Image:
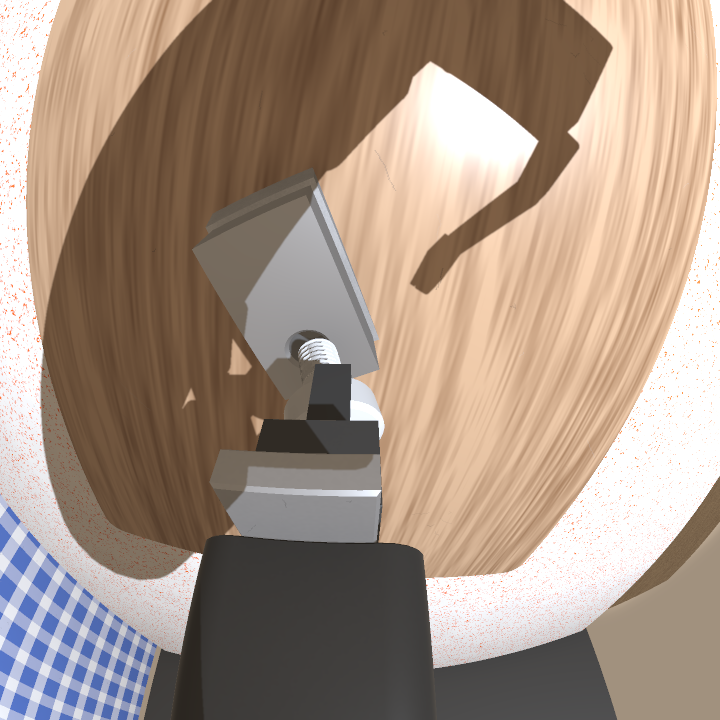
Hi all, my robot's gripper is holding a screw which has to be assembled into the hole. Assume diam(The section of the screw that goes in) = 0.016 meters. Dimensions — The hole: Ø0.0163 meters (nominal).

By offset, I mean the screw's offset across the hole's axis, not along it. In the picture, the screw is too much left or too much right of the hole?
Too much right

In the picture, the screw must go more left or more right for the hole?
More left

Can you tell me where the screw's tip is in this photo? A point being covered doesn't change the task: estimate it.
(317, 353)

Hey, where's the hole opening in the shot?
(308, 350)

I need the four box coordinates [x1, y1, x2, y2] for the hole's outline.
[288, 333, 328, 366]

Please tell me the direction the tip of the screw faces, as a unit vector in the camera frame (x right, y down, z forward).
[-0.23, -0.61, 0.76]

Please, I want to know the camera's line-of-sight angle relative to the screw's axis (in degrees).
37.7

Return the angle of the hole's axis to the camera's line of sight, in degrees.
34.8

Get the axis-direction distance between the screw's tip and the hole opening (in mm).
3.2

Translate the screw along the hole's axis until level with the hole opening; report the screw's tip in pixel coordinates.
(317, 349)
